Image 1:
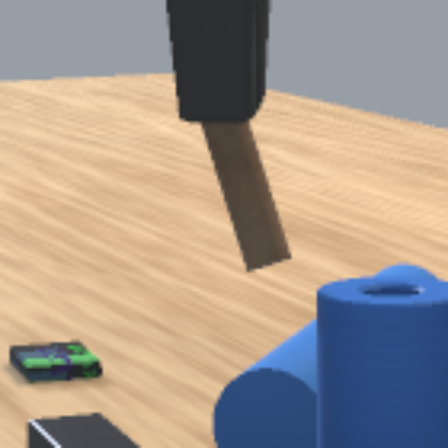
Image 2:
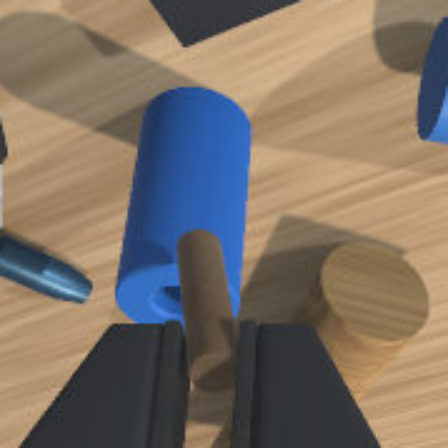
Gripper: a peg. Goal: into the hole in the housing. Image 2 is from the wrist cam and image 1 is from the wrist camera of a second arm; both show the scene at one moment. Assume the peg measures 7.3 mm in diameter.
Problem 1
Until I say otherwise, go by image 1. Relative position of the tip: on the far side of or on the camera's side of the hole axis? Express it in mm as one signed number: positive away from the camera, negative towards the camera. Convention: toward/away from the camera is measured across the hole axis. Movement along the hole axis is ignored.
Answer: 7.7

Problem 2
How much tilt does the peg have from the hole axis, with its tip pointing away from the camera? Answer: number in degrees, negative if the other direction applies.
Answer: -13

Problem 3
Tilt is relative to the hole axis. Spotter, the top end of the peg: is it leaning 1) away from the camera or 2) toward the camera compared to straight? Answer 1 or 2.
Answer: 1

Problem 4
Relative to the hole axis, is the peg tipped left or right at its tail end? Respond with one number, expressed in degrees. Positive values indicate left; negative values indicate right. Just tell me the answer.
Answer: 17

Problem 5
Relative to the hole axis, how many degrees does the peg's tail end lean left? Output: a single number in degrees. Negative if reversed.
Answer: 17
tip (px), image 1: x=269, y=264
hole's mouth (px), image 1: x=390, y=289
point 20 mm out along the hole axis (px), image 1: x=390, y=158
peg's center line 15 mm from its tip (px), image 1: x=240, y=172
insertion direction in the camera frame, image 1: [0.01, 0.99, 0.17]
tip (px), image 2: x=198, y=248
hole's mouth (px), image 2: x=177, y=303
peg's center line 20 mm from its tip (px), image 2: x=209, y=321
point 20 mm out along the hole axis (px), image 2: x=166, y=398
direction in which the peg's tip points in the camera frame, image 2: [-0.19, -0.66, 0.73]
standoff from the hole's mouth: 2.5 mm
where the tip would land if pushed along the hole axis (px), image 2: x=200, y=236
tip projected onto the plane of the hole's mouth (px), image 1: x=269, y=280

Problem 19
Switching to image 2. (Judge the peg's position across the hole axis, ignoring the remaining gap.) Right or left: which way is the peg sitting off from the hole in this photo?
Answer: right

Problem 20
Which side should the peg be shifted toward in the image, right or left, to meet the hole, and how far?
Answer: Left, 2.6 mm
